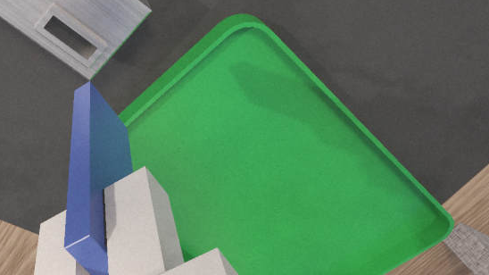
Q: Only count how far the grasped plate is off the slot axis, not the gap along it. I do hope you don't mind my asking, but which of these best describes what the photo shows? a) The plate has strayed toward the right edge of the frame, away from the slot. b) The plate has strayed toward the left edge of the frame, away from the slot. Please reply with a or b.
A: a

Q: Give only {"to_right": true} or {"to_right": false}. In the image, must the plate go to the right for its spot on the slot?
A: {"to_right": false}

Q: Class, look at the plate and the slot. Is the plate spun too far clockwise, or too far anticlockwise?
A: clockwise

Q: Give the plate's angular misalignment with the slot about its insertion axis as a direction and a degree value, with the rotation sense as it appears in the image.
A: clockwise 16.2 deg

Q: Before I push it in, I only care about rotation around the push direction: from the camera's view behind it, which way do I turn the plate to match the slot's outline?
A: Counterclockwise

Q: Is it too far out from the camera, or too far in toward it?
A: Too far out from the camera, 10.9 mm.
